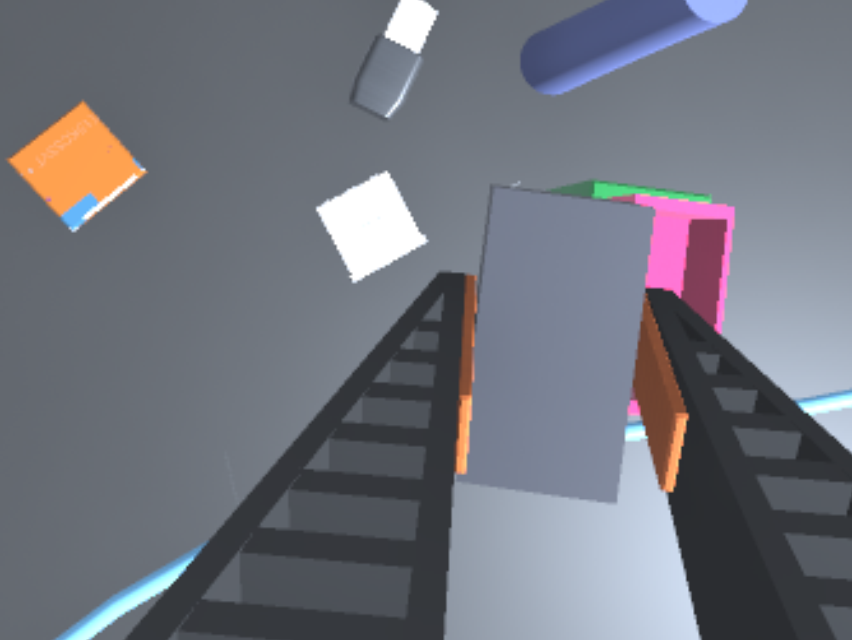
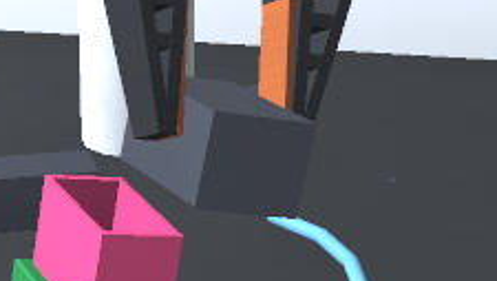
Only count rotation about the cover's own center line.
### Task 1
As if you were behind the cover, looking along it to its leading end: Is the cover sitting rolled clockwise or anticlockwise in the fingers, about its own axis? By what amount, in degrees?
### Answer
clockwise, 3 deg
